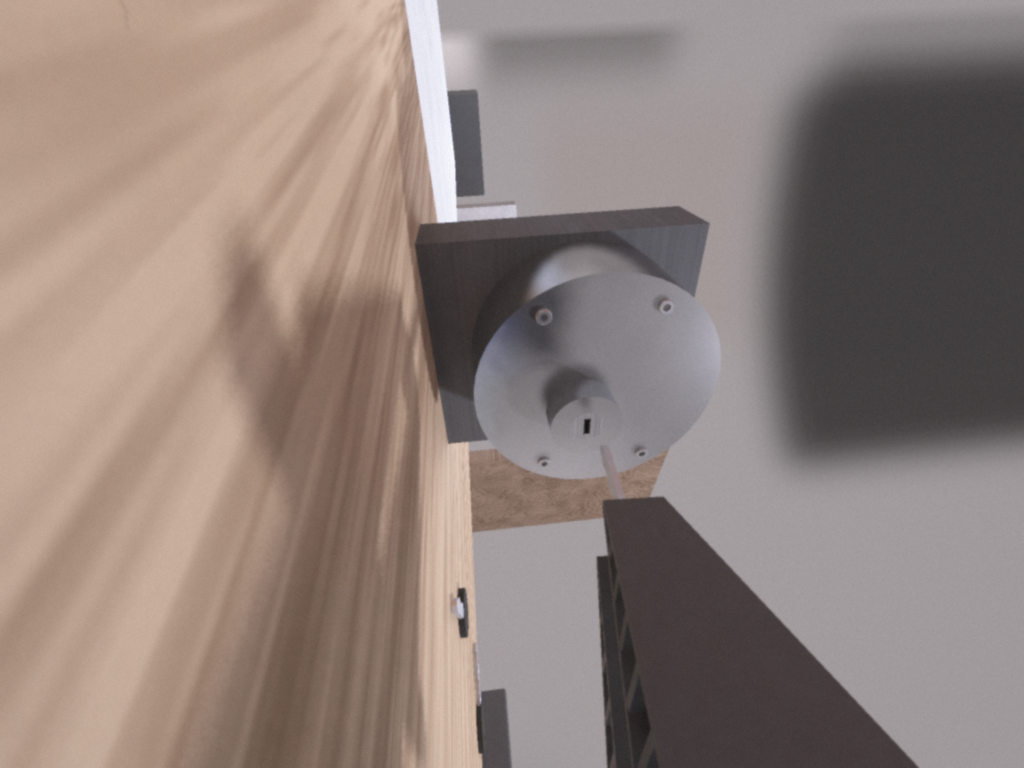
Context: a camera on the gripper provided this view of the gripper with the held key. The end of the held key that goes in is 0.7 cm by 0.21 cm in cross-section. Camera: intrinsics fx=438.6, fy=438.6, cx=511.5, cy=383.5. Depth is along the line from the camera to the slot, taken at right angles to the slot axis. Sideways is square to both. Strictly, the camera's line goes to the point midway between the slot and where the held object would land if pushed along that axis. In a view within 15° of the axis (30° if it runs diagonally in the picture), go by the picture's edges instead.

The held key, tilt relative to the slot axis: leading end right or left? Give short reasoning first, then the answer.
Leading end at (603, 447)
20 mm back along its center line: (616, 491)
If it were straight, that would be at (620, 490)
The difference has a component of 3.6 px left
At about 3.19 px/mm, that's 3.6 / 3.19 = 1.1 mm
Its tail end leans asin(1.1 / 20) = 3° that way, so its leading end points right
=> right
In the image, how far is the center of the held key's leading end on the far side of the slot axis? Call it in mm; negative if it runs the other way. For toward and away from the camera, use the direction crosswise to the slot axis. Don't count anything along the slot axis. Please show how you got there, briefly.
Leading end at (603, 447), slot at (586, 426)
Gap along the axis ≈ 12.0 mm
Pushed straight in, it lands at (594, 426)
Its miss has a component of 2.3 px away from the camera
Scale that way ≈ 1.98 px/mm
Offset = 2.3 / 1.98 = 1.2 mm
=> 1.2
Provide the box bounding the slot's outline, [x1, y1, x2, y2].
[583, 418, 591, 434]
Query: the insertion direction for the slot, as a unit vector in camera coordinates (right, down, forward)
[-0.10, -0.56, 0.82]
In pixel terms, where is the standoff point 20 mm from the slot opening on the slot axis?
(601, 464)
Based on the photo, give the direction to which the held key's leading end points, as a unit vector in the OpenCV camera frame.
[-0.04, -0.57, 0.82]
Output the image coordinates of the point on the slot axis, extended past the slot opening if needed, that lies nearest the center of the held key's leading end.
(595, 448)
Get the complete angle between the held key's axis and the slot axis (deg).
3
